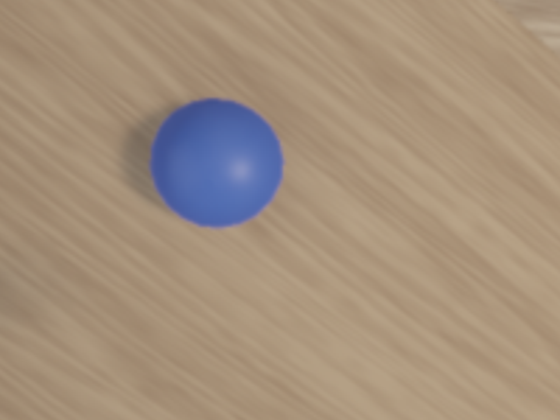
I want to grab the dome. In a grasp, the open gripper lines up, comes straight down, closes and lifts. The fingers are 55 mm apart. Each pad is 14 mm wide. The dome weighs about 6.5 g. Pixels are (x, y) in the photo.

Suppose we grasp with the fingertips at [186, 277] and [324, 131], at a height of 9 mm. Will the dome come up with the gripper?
No.
